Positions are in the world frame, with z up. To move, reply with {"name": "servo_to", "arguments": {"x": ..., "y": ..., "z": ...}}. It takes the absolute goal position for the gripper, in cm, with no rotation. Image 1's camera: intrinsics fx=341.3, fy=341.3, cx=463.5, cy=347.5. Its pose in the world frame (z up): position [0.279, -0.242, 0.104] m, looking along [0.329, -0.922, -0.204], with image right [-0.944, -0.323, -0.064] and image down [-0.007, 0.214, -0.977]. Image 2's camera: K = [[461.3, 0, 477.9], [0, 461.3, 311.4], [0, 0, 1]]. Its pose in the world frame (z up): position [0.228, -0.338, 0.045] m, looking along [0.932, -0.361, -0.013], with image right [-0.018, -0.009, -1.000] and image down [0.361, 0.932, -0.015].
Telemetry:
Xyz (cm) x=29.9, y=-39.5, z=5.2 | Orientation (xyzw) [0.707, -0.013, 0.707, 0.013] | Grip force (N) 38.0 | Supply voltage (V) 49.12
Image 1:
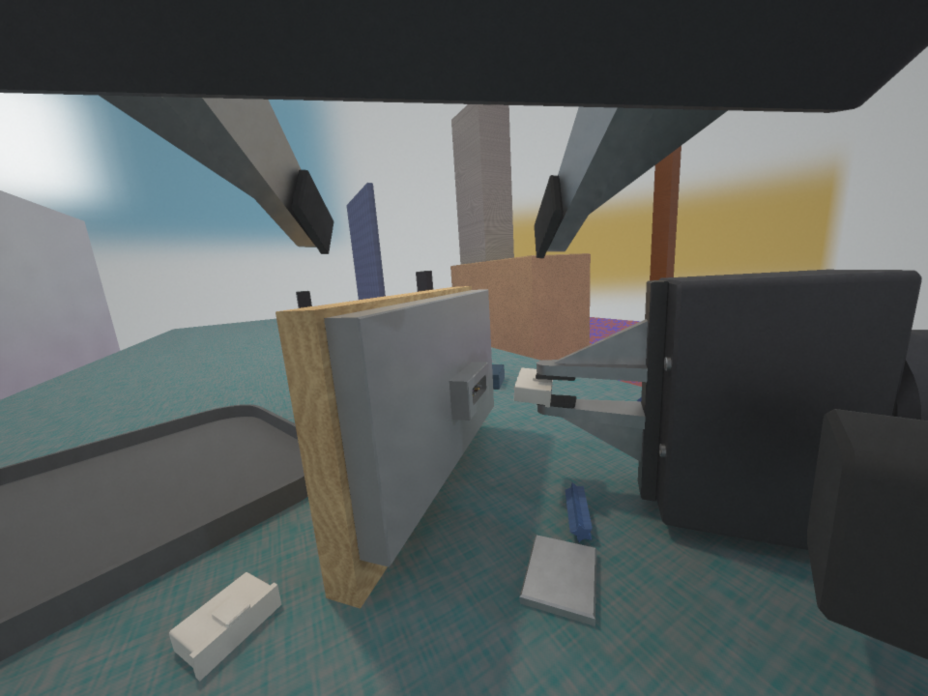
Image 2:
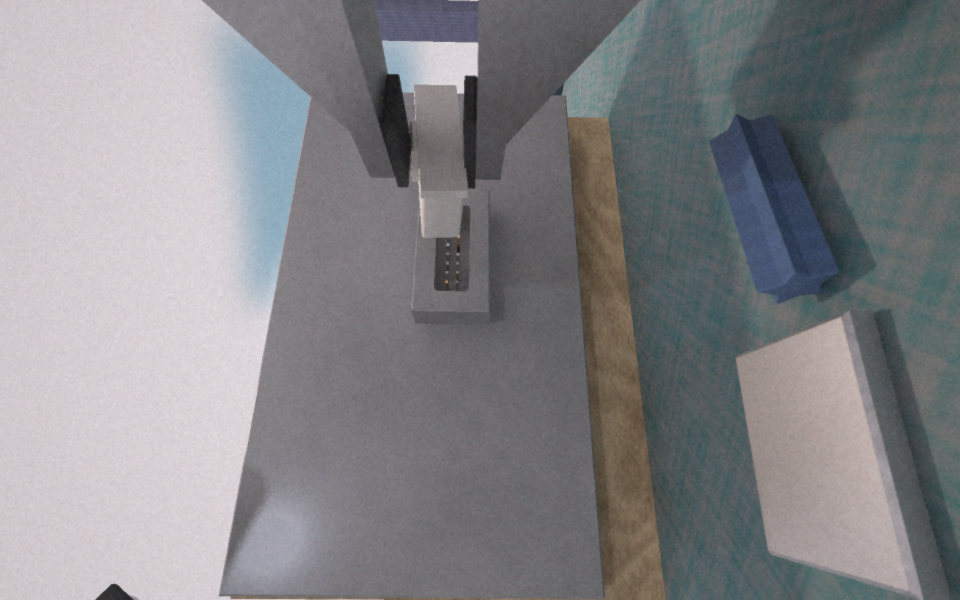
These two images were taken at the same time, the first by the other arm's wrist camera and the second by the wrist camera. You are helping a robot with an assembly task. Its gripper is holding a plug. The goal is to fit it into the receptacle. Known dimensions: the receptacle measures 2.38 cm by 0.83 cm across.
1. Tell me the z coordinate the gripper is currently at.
5.2
